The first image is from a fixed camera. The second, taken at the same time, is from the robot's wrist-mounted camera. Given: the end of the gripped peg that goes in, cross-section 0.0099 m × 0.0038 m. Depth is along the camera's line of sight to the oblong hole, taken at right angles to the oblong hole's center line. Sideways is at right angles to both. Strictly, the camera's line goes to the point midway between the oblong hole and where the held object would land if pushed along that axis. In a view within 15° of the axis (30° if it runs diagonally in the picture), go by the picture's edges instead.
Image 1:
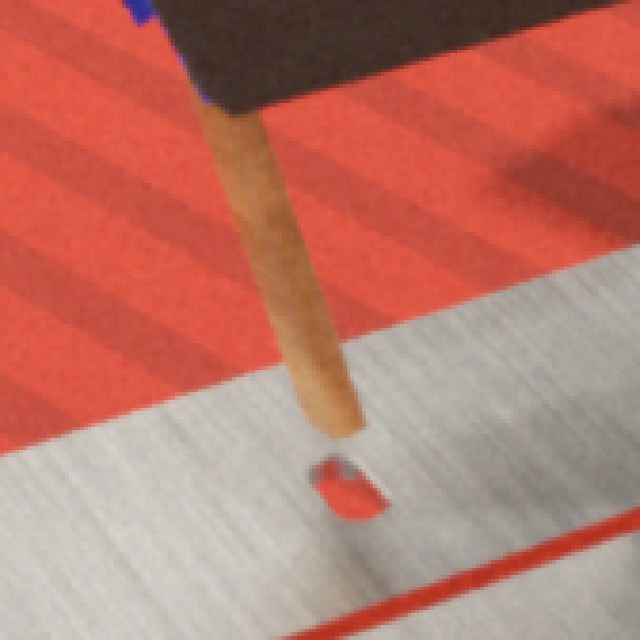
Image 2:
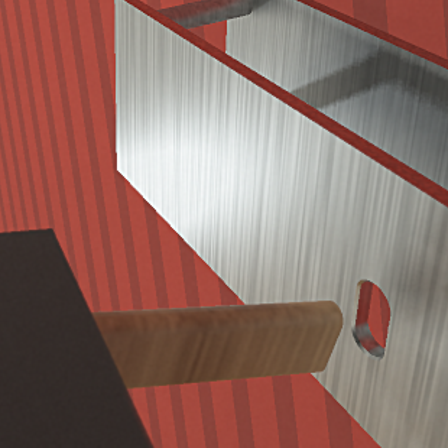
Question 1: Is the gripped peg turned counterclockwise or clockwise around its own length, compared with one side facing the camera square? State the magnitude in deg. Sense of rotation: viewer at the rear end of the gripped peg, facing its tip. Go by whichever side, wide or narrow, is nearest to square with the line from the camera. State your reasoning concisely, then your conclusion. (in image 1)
Across its tip, its midline runs from [317, 429] to [354, 412]
Square to the camera, that would run from [315, 427] to [355, 414]
So it's rolled about 14° counterclockwise
Answer: counterclockwise, 14°
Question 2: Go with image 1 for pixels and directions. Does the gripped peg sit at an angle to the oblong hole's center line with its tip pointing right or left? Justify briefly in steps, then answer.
Tip at [335, 420]
20 mm back along its center line: [267, 225]
If it were straight, that would be at [312, 236]
The difference has a component of 43.6 px left
At about 11.35 px/mm, that's 43.6 / 11.35 = 3.8 mm
Its rear end leans asin(3.8 / 20) = 11° that way, so its tip points right
Answer: right
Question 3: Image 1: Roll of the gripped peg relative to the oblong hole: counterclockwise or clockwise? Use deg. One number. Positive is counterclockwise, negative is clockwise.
-2
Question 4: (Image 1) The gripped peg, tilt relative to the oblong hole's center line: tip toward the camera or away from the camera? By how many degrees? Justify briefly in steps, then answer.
If it were straight, the gripped peg would be seen about 56° from end-on
It's seen about 68° from end-on
Its rear end leans 68 - 56 = 12° away from the camera, so its tip points toward the camera
Answer: toward, 12°
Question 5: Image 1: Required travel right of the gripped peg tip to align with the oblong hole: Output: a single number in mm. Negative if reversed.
+0.3
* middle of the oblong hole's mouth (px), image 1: [347, 486]
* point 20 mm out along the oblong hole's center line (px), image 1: [325, 306]
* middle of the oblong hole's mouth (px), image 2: [370, 320]
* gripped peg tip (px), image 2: [324, 336]
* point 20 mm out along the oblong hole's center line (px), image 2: [241, 375]
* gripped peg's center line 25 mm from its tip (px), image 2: [146, 348]
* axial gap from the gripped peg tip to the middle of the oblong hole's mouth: 7.3 mm
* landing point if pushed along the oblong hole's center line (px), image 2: [369, 316]
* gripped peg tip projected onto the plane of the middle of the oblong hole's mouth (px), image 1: [343, 485]
